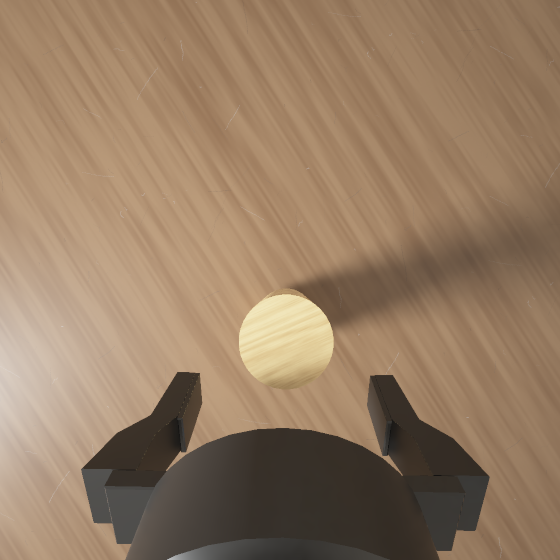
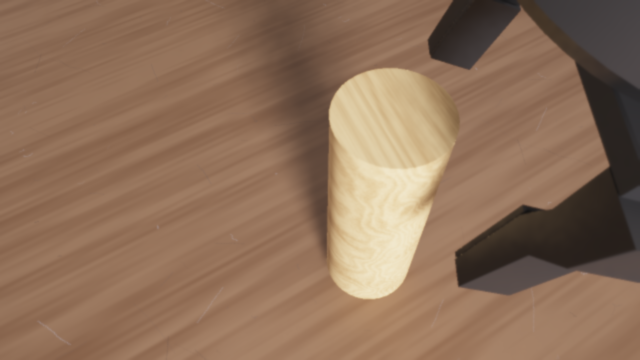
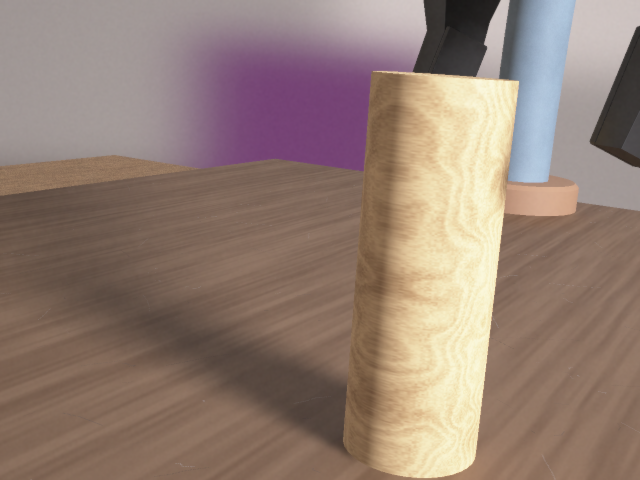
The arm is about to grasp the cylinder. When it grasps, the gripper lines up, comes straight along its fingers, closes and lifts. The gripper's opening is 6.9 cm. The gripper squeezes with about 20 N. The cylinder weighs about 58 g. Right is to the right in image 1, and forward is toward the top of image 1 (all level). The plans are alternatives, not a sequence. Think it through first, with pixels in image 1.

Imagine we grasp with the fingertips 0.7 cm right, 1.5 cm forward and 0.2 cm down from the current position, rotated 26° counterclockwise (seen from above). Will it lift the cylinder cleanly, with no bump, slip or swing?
Open fingertips: (226, 388) and (376, 317)
Their height above the table: 8.1 cm
Way in: clear.
The fingers overlap it by 1.8 cm from their tips.
Width at the pads: 3.4 cm
Once gripped, the pads press on it about 5° from head-on.
Weight: about 58 g
Center of mass: (285, 325)
The pads can hold that.
Answer: Yes

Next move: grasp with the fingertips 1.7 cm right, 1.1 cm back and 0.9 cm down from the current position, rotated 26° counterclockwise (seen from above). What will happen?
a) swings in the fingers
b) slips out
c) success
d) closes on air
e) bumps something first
Open fingertips: (251, 443) and (394, 375)
Their height above the table: 7.5 cm
Way in: clear.
Between the pads: nothing. They close 1.3 cm to the side of it.
Answer: d
